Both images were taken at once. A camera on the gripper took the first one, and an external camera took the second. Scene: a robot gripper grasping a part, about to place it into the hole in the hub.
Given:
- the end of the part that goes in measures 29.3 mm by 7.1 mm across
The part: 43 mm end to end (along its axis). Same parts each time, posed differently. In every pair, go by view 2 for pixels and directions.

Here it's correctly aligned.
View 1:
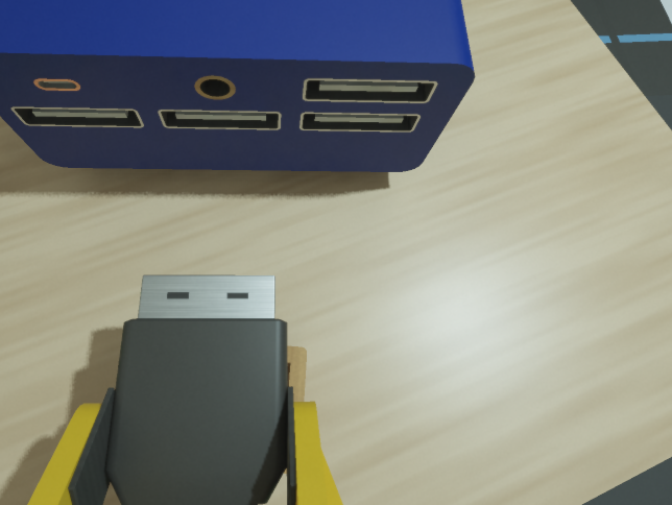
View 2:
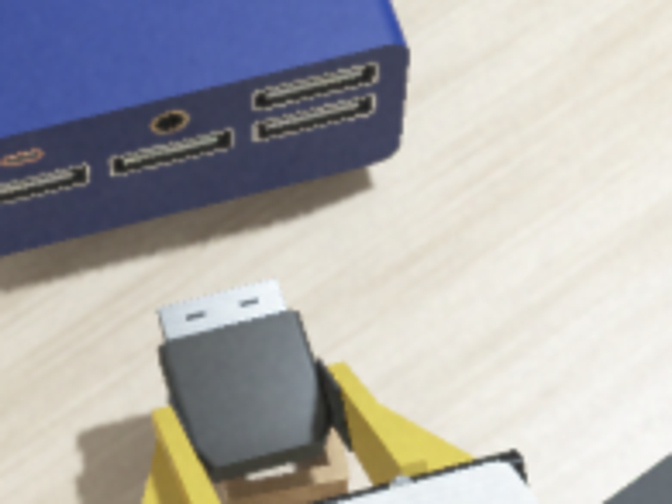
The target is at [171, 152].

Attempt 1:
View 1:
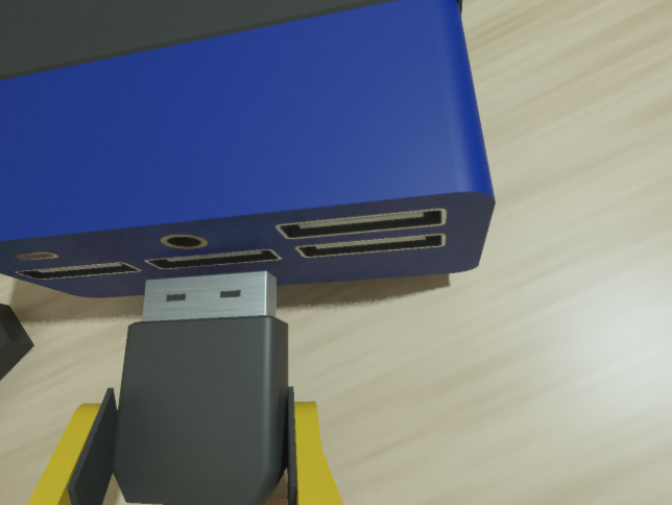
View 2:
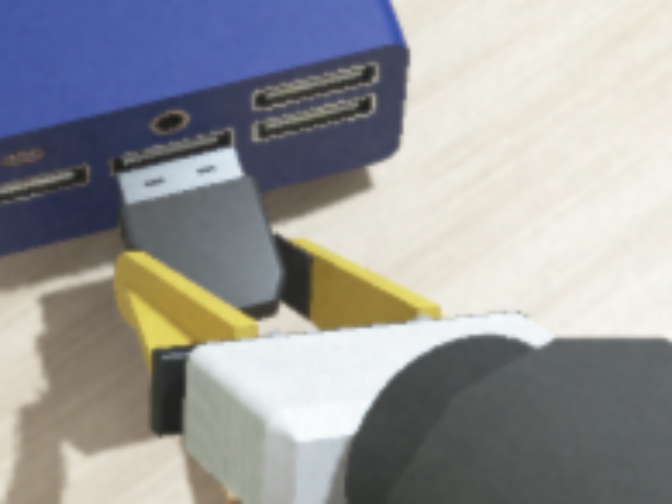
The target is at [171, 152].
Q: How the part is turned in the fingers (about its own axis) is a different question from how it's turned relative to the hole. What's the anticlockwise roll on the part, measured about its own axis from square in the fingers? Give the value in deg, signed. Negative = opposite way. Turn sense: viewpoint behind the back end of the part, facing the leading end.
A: +18

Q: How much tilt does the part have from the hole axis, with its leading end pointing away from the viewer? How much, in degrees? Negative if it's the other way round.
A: 0
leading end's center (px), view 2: [176, 167]
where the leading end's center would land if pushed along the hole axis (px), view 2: [171, 152]

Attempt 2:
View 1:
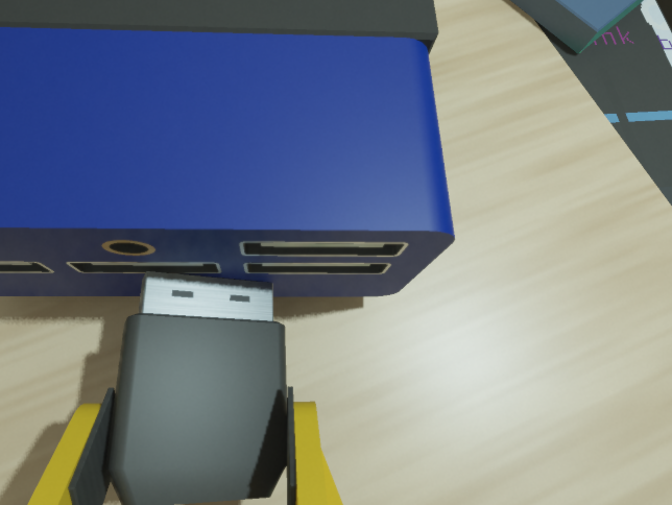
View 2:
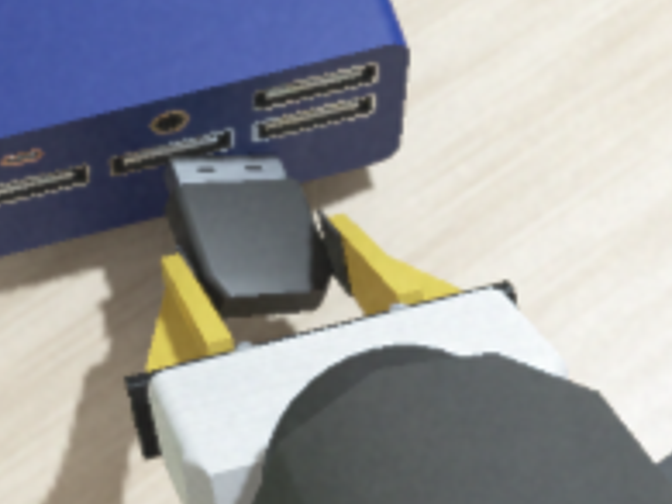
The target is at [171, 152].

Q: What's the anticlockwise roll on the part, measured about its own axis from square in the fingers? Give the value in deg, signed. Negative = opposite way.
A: -20

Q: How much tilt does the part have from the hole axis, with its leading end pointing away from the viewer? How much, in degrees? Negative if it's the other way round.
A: +5
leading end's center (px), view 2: [220, 164]
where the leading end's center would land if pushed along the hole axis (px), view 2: [219, 162]

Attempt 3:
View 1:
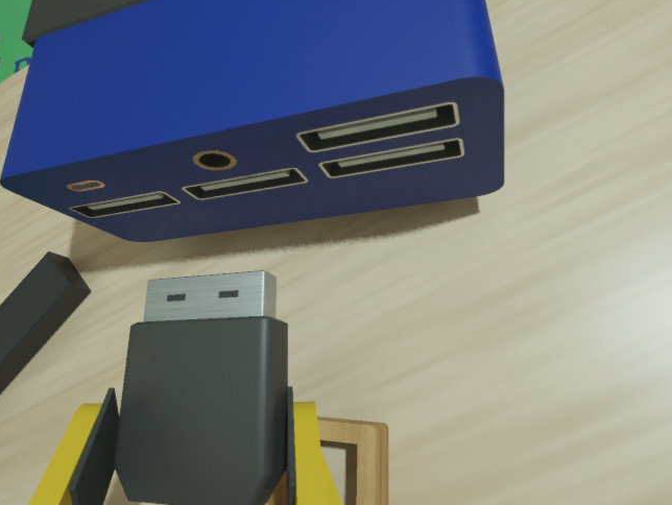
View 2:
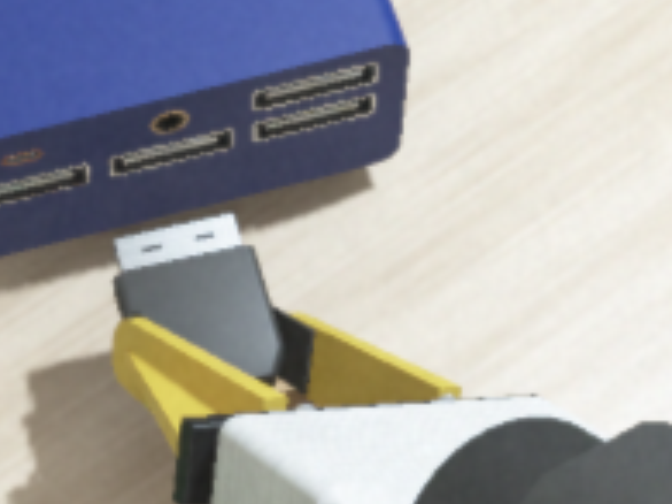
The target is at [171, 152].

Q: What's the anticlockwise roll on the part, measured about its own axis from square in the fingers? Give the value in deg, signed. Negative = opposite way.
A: +22

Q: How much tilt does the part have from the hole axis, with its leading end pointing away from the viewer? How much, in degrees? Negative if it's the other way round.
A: -1
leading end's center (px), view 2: [173, 233]
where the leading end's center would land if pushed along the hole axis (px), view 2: [148, 151]

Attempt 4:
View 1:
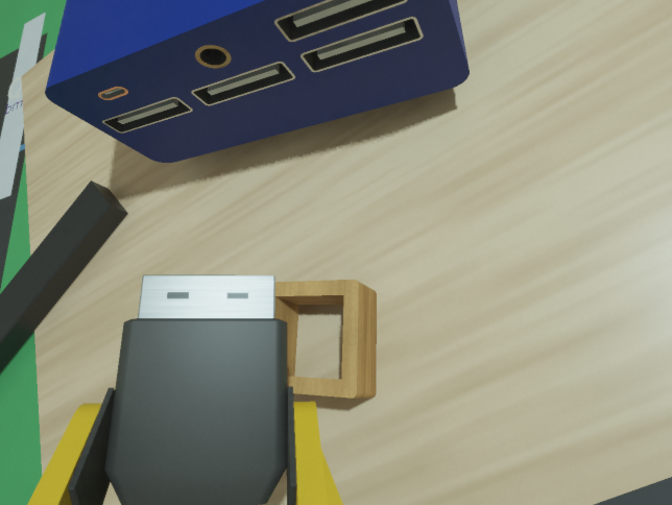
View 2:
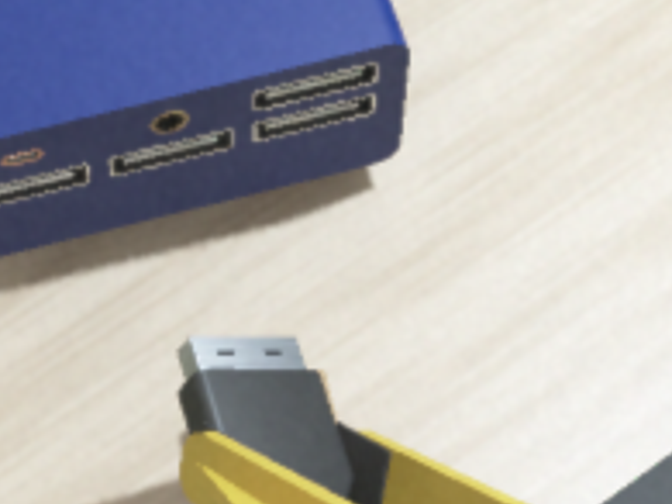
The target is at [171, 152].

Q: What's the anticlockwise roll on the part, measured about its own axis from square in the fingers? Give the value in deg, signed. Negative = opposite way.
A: 0

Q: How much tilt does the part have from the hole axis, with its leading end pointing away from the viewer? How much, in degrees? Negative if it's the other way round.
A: 0
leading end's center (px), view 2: [236, 343]
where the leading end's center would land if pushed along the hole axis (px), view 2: [171, 133]
